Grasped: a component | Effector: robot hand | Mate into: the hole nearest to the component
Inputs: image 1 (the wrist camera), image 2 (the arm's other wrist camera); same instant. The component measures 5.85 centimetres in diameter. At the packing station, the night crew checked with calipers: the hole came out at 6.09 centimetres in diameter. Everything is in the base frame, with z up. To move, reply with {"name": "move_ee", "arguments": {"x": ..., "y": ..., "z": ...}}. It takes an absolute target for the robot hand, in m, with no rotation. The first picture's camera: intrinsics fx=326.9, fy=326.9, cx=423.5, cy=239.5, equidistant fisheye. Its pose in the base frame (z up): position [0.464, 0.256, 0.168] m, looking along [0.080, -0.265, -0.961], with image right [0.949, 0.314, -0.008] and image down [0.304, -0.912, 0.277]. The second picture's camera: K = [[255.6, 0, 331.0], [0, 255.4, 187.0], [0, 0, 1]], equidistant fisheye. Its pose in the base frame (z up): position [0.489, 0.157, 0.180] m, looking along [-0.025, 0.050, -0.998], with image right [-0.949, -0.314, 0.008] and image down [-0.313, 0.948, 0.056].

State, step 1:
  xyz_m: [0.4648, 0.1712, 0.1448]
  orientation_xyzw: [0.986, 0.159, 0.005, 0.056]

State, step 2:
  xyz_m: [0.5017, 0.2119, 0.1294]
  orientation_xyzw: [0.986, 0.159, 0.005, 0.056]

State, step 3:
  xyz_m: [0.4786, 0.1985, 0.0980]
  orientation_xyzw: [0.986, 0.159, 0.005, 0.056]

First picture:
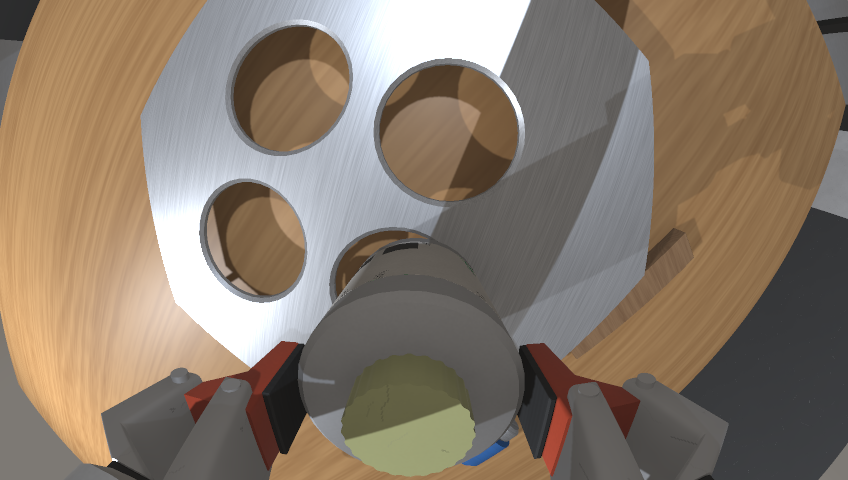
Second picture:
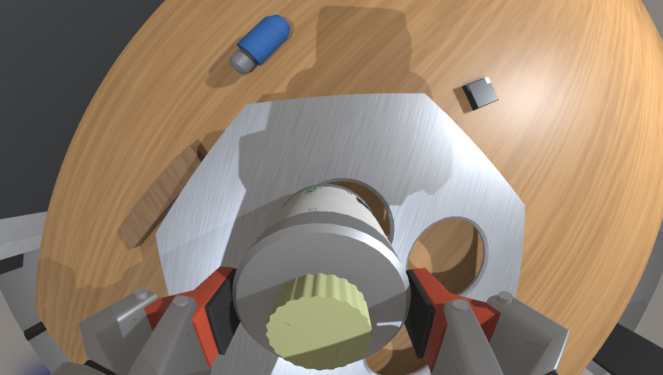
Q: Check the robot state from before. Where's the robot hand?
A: [0.4786, 0.1985, 0.0980]
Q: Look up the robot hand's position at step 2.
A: [0.5017, 0.2119, 0.1294]
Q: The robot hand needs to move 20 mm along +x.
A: {"name": "move_ee", "arguments": {"x": 0.4986, "y": 0.1985, "z": 0.0980}}
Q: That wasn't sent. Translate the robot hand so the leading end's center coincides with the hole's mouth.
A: {"name": "move_ee", "arguments": {"x": 0.4691, "y": 0.1960, "z": 0.0926}}
